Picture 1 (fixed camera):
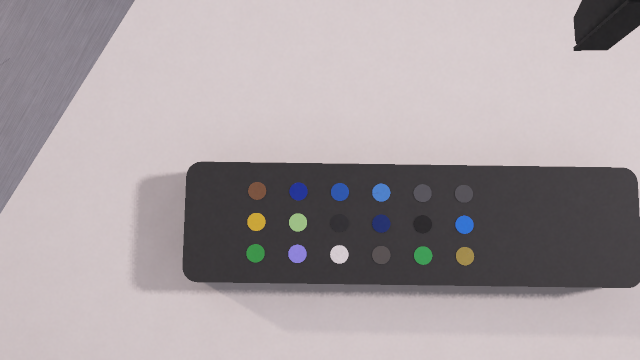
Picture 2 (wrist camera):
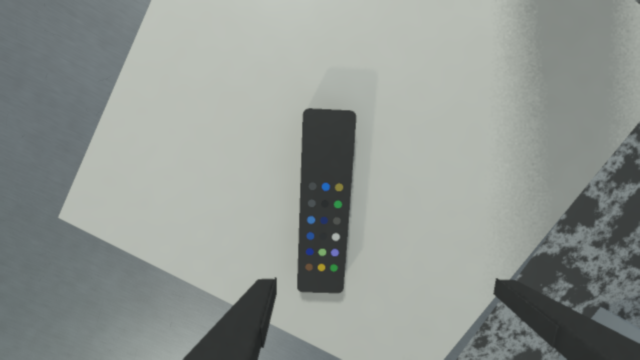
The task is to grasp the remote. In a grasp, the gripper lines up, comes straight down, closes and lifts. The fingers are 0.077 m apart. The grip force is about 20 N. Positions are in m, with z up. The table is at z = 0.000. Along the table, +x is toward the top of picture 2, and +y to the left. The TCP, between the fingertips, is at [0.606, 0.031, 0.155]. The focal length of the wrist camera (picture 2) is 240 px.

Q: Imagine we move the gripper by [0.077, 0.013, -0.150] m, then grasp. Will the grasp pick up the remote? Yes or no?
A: No

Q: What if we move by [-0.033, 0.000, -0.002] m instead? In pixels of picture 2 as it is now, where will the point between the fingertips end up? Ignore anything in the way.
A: [381, 358]

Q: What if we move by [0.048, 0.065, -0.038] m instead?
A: [230, 144]

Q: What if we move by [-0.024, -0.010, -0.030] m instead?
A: [386, 291]

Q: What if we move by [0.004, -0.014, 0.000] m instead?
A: [426, 276]
